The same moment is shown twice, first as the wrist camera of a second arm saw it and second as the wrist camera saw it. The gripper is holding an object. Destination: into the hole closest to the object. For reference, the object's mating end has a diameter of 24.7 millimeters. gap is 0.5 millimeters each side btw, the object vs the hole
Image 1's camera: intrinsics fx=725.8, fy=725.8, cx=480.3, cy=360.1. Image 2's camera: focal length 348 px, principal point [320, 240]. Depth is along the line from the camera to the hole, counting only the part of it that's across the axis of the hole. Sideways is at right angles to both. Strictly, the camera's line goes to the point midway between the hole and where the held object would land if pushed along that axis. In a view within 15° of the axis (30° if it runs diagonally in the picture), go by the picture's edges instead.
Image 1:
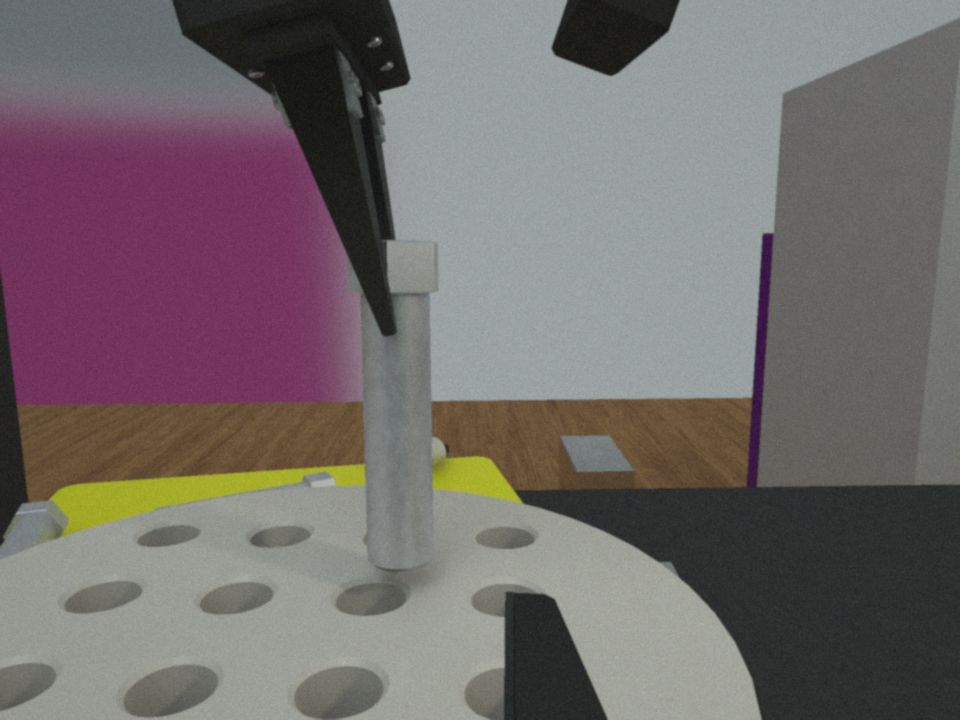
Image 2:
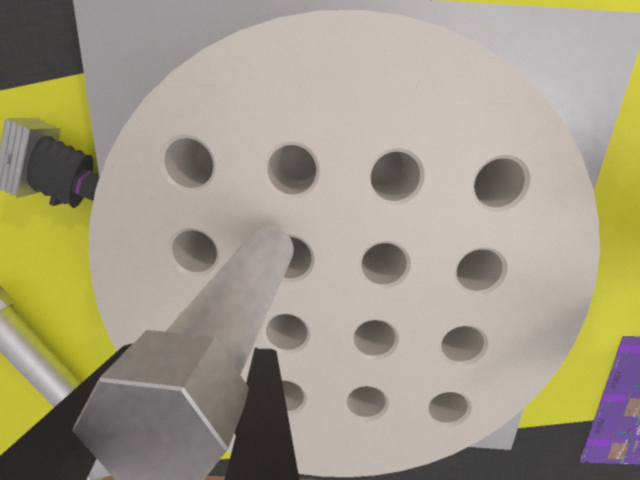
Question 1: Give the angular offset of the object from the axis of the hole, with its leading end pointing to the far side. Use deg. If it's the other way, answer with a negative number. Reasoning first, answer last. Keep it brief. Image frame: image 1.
If it were straight, the object would be seen about 65° from end-on
It's seen about 68° from end-on
Its back end leans 68 - 65 = 3° to the far side, so its leading end points to the near side
Answer: -3

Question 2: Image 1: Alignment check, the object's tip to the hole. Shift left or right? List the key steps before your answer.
Leading end at [400, 560], hole at [370, 594]
Gap along the axis ≈ 9.3 mm
Pushed straight in, it lands at [401, 583]
Its miss has a component of 30.9 px right
Scale that way ≈ 2.73 px/mm
Offset = 30.9 / 2.73 = 11.3 mm
Answer: Left

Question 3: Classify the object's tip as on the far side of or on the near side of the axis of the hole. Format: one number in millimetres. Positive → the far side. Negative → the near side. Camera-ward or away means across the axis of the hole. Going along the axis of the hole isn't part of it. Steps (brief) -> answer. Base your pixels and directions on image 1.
Image 1: leading end at [400, 560], hole at [370, 594]
Image 2: leading end at [270, 247], hole at [288, 259]
Let g be the gap along the axis, d the offset away from image 1's camera, and s the offset to the right in image 1
s ≈ 11.3 mm
In image 1 it looks 11.3 mm out along the axis: 0.89 g + 0.46 d - 0.01 s = 11.3
In image 2 it looks -10.8 mm across the axis (right is positive): -0.92 d - 0.4 s = -10.8
Solving: g = 9.3 mm, d = 6.8 mm
Answer: 6.8

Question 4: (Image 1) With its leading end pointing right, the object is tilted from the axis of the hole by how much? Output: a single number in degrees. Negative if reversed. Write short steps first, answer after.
Leading end at [400, 560]
50 mm back along its center line: [398, 429]
If it were straight, that would be at [397, 431]
The difference has a component of 0.7 px right
At about 2.77 px/mm, that's 0.7 / 2.77 = 0.3 mm
Its back end leans asin(0.3 / 50) = 0° that way
Answer: 0
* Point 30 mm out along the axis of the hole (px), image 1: [368, 517]
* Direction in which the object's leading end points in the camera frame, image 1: [0.01, 0.99, 0.12]
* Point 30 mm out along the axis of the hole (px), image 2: [281, 282]
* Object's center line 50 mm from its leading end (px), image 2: [243, 291]
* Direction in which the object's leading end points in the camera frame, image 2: [0.09, -0.33, 0.94]
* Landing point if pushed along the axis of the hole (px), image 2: [273, 241]
